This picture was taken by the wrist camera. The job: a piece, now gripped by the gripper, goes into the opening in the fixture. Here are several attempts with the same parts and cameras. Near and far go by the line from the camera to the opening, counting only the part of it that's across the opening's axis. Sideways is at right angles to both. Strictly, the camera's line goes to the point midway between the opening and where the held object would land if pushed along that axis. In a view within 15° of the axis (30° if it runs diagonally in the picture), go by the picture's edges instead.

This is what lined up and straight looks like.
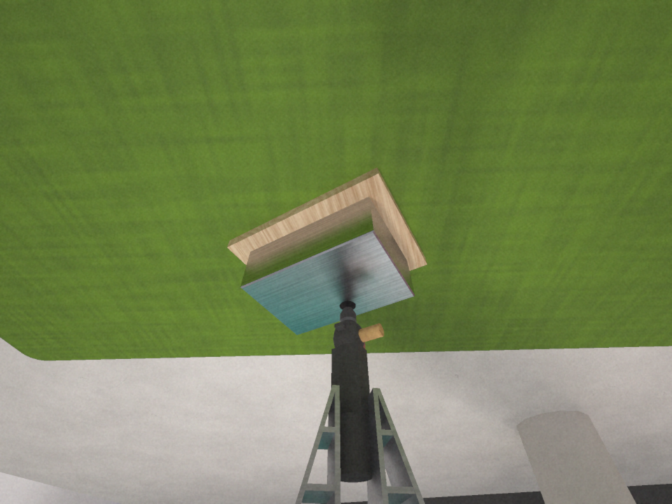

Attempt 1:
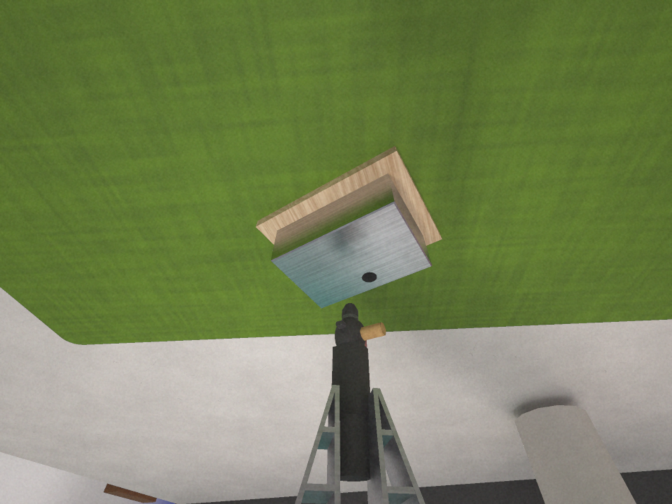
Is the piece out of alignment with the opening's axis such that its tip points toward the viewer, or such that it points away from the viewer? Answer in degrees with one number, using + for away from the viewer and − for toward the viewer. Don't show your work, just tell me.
-4
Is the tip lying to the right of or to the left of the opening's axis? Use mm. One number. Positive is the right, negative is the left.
-10
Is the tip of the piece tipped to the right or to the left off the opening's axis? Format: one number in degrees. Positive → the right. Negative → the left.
2
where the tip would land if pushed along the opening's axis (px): (348, 274)
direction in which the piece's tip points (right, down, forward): [0.02, -0.73, 0.68]
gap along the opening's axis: 19 mm

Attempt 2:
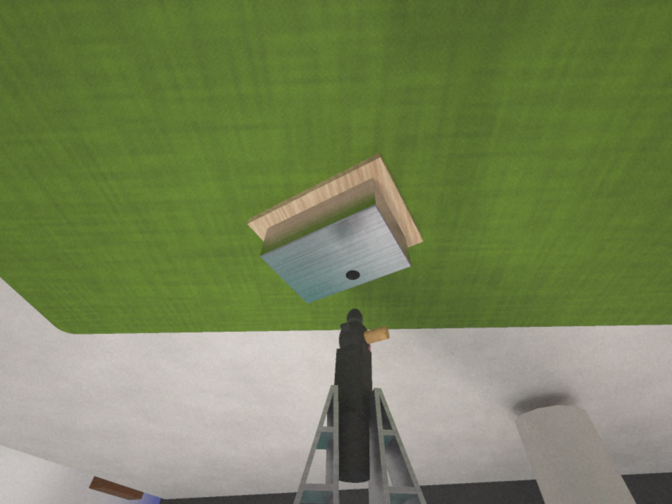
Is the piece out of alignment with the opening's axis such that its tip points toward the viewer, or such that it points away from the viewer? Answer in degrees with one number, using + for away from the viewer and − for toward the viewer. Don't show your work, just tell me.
1
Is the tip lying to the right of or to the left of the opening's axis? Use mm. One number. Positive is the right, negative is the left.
0
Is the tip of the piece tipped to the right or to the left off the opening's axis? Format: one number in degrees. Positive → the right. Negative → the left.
3
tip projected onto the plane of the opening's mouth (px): (353, 270)
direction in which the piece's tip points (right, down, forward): [0.06, -0.66, 0.75]
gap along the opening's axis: 27 mm

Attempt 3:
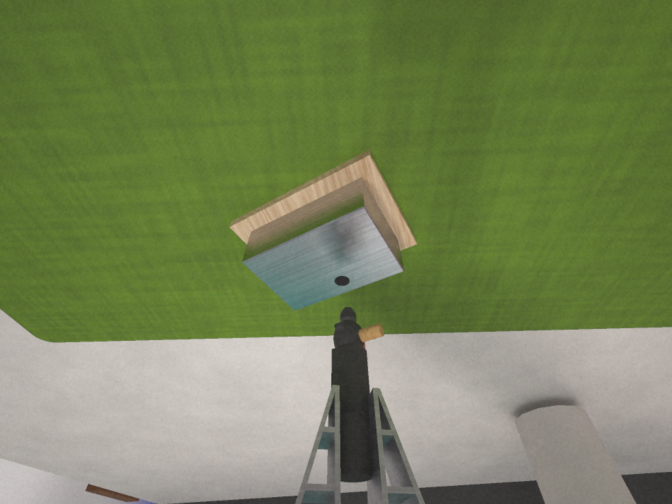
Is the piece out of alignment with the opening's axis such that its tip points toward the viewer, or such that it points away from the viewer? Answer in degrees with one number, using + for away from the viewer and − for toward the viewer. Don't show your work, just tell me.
0
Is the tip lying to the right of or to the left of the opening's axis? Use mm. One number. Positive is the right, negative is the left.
2
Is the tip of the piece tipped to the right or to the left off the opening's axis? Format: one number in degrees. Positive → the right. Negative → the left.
0
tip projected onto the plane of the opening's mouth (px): (346, 281)
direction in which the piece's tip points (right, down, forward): [0.00, -0.68, 0.73]
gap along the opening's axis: 18 mm

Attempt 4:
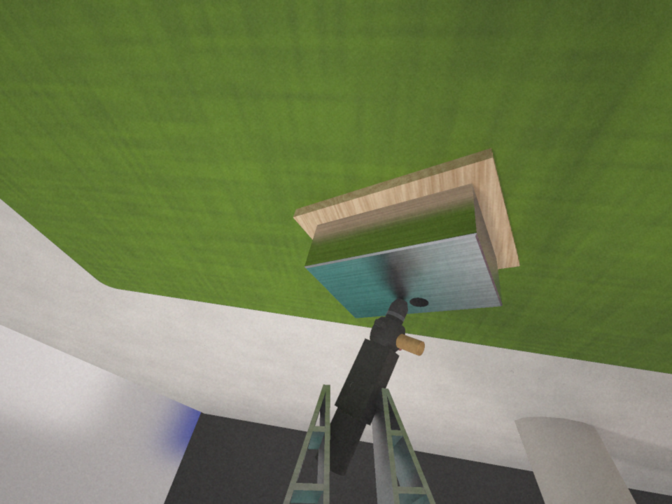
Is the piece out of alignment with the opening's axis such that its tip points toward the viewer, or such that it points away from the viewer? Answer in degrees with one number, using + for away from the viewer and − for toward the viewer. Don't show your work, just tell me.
-13
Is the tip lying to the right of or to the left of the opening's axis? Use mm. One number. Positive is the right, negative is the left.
-7
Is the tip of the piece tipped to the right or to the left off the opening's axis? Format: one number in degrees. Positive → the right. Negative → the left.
18
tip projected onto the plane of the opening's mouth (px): (402, 298)
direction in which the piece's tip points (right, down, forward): [0.45, -0.84, 0.31]
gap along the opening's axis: 1 mm

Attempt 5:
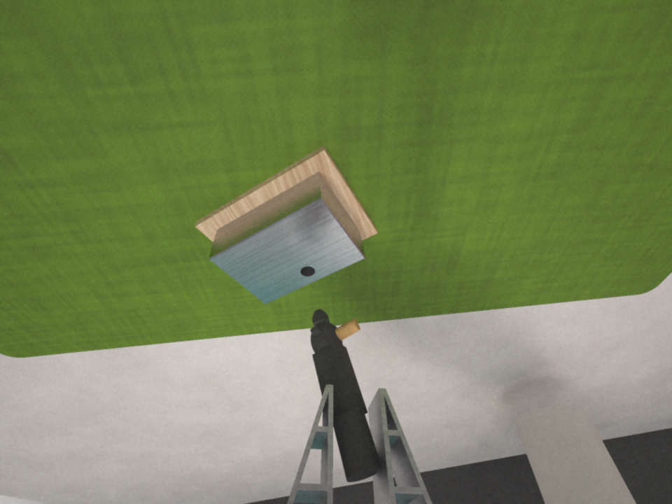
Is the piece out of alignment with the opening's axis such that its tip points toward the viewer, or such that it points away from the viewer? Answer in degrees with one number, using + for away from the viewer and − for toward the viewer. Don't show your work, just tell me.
1
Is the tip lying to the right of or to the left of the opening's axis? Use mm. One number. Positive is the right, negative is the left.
4
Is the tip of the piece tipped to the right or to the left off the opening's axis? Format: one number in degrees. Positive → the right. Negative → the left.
-10
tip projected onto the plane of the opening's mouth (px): (315, 268)
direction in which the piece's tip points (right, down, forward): [-0.26, -0.65, 0.71]
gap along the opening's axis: 29 mm

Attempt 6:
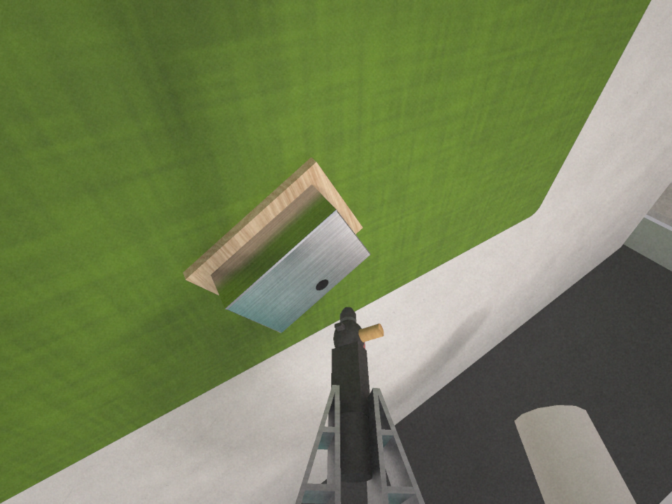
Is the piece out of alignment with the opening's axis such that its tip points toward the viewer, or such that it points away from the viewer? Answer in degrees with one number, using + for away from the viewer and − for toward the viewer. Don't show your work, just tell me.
14
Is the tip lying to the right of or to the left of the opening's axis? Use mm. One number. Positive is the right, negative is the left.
3
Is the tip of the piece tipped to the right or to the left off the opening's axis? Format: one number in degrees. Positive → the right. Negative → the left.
28
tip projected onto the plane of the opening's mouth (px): (323, 276)
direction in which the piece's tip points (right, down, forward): [0.00, -0.68, 0.73]
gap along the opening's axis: 23 mm

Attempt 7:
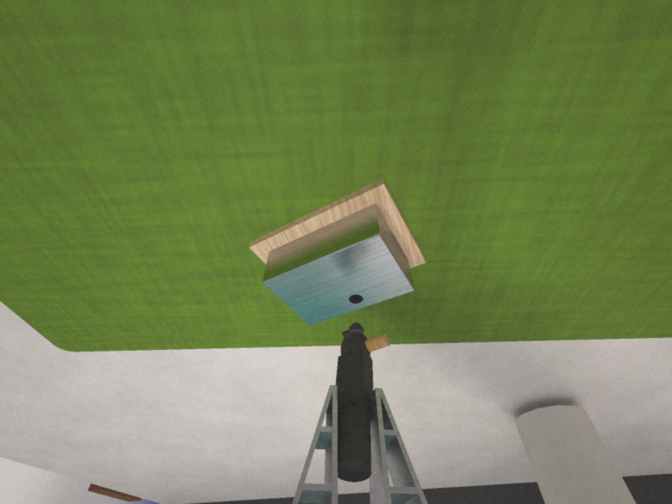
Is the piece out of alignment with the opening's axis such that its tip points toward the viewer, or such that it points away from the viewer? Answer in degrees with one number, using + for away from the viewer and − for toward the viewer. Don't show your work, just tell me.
15
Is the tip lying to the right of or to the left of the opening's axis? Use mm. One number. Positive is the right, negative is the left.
-1
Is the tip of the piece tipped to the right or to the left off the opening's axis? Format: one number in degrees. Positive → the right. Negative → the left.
3
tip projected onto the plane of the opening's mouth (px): (354, 295)
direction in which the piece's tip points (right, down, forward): [0.08, -0.48, 0.88]
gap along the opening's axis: 19 mm
